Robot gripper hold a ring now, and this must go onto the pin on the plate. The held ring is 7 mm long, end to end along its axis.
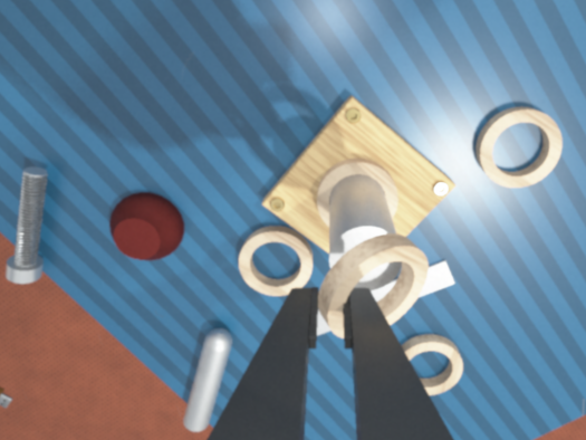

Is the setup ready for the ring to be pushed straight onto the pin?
No. Swing the ring's back end 26 deg left and 18 deg to the near side, pivoting on its leading end. Then push it straight on.
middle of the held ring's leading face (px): [368, 280]
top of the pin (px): [366, 259]
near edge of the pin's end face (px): [361, 227]
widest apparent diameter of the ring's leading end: 116 px
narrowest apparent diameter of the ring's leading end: 67 px
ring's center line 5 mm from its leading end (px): [377, 290]
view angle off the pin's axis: 30 deg
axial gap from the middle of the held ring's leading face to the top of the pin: 13.4 mm
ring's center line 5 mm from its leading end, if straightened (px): [369, 289]
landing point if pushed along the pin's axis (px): [365, 259]
